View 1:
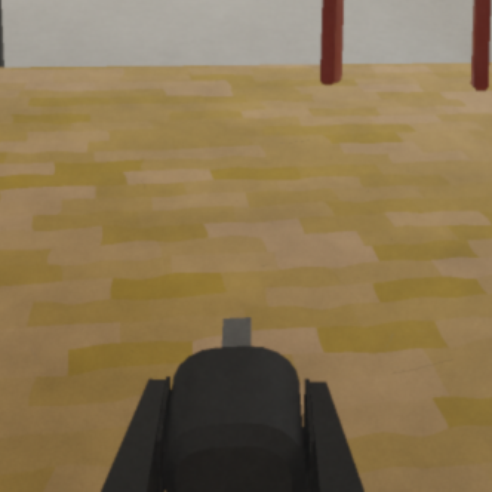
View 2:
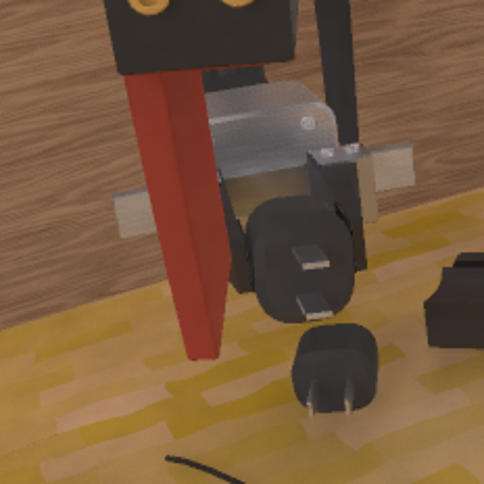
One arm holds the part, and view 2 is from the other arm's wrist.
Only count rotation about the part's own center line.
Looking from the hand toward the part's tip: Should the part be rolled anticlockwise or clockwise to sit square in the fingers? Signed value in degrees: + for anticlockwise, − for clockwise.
-4

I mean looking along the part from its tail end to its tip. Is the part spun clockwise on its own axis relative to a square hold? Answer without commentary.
no

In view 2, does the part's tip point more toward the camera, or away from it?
toward
